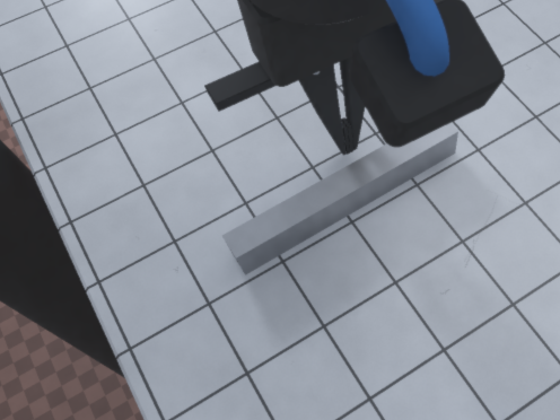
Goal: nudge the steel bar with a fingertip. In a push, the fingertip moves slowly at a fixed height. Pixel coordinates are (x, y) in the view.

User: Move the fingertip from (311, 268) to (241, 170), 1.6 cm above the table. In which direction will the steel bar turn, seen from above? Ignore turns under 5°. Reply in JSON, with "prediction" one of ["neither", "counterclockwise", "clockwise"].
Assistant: {"prediction": "clockwise"}
